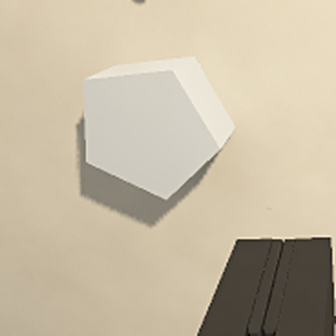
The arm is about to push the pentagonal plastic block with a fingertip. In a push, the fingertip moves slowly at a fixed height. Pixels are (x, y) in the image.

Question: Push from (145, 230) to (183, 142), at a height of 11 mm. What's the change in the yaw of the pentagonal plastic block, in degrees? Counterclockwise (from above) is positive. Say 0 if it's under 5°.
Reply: 33

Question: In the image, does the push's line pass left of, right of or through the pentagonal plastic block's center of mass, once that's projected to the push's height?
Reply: Right of it

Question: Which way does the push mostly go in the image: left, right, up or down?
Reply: up
